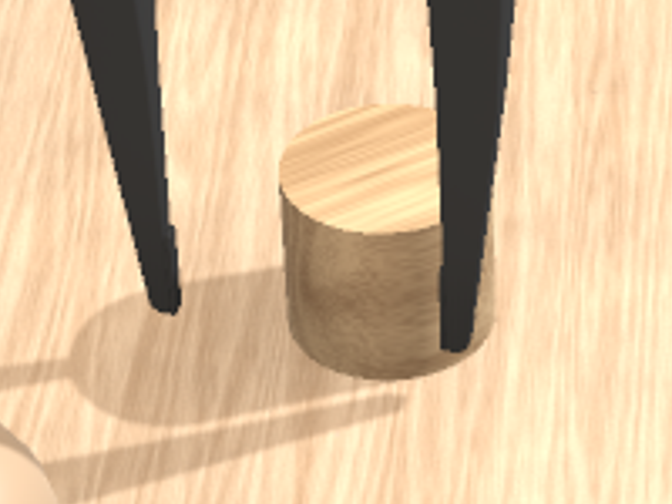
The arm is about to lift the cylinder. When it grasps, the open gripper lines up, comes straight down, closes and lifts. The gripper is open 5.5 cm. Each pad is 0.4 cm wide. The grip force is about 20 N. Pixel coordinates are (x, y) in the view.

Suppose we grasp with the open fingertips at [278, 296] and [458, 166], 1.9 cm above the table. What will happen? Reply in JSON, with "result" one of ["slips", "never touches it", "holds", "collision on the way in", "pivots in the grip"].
{"result": "holds"}
